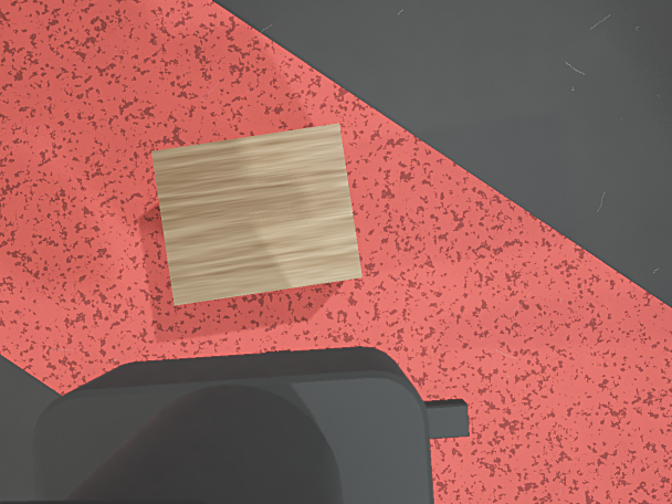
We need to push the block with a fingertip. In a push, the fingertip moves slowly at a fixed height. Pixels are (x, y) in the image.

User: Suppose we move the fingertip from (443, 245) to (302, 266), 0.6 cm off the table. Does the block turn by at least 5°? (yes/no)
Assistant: yes
